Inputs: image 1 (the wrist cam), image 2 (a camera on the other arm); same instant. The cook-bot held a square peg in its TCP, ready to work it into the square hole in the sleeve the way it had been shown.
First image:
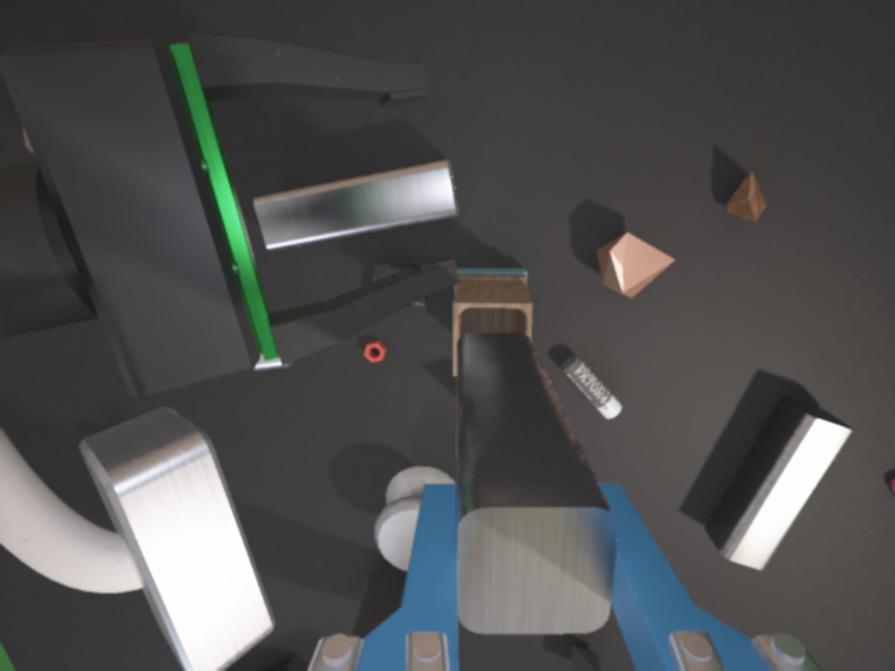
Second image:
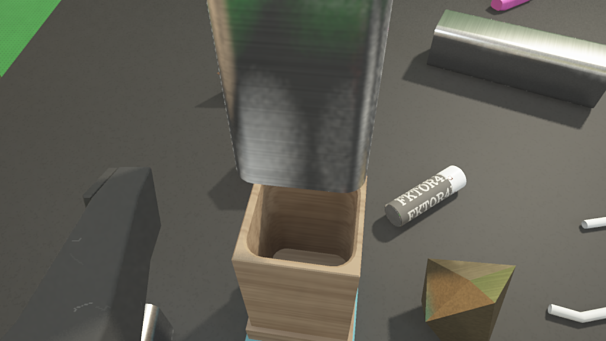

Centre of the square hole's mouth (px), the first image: (491, 340)
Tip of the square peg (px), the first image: (493, 368)
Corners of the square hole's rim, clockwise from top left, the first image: (458, 307), (527, 308), (524, 372), (458, 371)
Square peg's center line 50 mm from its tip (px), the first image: (504, 421)
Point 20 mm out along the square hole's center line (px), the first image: (492, 354)
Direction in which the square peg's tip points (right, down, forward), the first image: [0.00, -0.29, 0.96]
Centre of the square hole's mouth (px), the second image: (304, 214)
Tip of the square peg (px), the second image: (306, 142)
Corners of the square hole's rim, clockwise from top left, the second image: (264, 169), (359, 179), (351, 267), (241, 253)
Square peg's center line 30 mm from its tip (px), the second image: (306, 45)
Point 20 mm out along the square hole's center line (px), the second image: (303, 177)
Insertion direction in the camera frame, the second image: [0.02, 0.65, 0.76]
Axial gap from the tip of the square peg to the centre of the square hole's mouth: 36 mm
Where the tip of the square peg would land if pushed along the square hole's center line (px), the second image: (307, 214)
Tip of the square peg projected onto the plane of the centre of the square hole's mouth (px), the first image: (492, 342)

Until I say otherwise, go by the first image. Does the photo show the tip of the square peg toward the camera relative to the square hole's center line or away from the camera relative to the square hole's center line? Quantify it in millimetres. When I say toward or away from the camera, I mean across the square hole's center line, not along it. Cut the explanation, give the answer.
Away, 1 mm

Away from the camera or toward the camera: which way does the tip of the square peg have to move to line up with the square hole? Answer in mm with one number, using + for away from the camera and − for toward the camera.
-1
